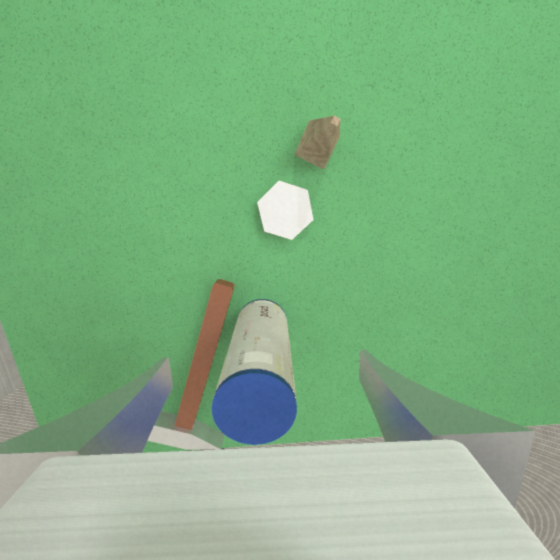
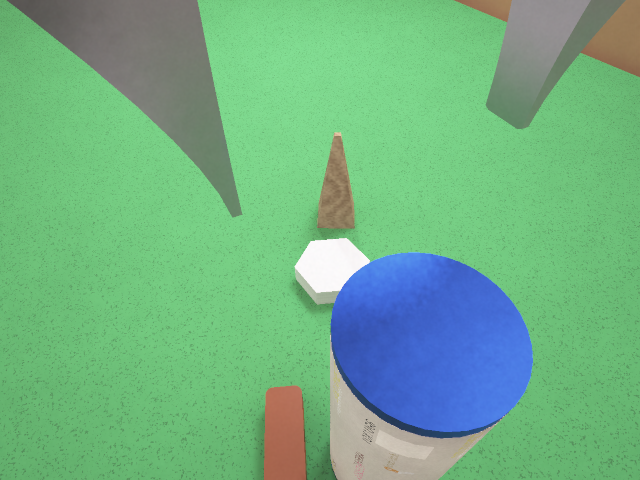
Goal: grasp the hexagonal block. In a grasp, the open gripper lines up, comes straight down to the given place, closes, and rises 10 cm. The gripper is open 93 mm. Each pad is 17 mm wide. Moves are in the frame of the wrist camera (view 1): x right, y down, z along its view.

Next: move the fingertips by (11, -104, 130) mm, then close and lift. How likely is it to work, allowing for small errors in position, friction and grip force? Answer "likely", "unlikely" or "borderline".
likely

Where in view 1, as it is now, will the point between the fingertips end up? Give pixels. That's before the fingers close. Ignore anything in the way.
(284, 216)

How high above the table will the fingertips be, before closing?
6 mm
